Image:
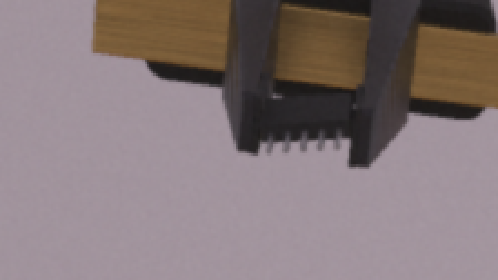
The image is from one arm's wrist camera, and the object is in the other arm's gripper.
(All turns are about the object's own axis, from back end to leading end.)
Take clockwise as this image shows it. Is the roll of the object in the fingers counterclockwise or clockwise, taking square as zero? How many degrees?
counterclockwise, 13 deg

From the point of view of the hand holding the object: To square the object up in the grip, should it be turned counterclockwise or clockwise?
counterclockwise

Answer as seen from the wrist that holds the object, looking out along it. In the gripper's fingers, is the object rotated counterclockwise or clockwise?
clockwise

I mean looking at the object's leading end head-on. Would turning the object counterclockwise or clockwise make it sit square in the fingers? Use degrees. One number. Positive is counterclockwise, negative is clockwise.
-13
